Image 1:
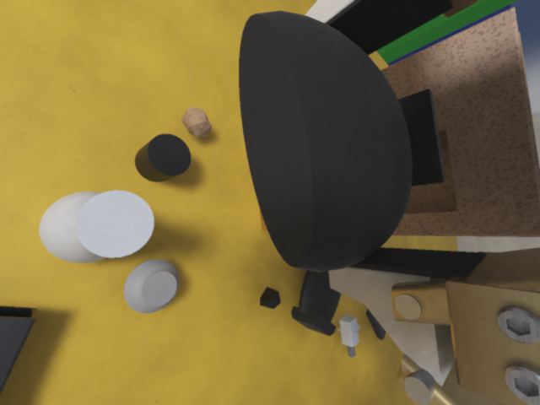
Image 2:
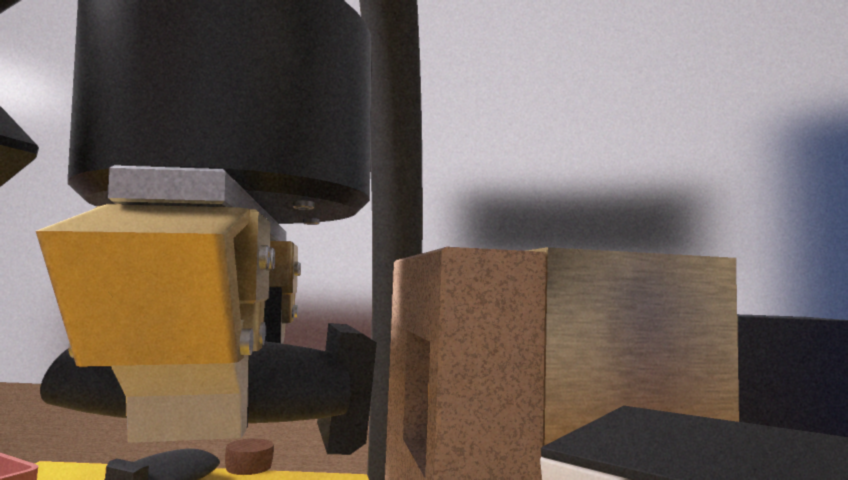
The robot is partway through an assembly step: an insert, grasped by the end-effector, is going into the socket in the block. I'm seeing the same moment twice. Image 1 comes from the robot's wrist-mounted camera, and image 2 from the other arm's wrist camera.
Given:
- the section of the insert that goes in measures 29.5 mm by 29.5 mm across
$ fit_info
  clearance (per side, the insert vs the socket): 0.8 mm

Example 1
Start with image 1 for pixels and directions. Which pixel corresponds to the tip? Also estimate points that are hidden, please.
(395, 147)

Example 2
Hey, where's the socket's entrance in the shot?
(407, 176)

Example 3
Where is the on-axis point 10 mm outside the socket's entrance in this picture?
(398, 177)

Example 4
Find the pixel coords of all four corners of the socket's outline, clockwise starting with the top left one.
(366, 149), (446, 129), (457, 211), (375, 215)

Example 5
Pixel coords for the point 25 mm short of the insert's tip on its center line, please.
(371, 146)

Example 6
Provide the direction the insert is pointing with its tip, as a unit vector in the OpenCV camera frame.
[0.66, -0.14, 0.74]

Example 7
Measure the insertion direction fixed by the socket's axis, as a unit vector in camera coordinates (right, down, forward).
[0.71, -0.07, 0.70]

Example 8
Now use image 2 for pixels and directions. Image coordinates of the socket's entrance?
(415, 395)

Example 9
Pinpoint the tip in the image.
(363, 383)

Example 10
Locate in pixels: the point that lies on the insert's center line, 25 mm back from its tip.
(270, 378)

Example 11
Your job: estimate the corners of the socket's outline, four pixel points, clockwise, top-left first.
(407, 330), (430, 341), (425, 479), (402, 439)

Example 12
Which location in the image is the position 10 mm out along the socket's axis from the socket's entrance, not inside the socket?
(377, 395)

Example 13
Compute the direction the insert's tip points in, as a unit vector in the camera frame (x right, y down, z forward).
[0.96, 0.12, 0.26]

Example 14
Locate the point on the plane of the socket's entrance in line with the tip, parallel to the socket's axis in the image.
(407, 383)

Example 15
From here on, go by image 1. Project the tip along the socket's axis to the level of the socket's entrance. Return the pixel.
(406, 149)

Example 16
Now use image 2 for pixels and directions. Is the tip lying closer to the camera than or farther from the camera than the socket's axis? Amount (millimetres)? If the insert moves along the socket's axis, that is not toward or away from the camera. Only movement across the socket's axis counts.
11 mm farther

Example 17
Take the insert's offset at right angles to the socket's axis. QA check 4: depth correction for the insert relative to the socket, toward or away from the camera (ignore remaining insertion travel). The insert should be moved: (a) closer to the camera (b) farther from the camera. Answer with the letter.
a

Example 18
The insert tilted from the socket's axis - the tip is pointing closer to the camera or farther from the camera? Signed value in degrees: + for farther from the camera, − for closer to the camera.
5

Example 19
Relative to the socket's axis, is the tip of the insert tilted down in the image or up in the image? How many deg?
3 deg down

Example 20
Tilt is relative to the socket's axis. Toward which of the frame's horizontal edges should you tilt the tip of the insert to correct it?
Toward the top edge

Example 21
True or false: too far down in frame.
False

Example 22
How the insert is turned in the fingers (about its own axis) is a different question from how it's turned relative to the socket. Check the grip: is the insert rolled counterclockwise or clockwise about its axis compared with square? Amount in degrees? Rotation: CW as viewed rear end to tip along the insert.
0 deg
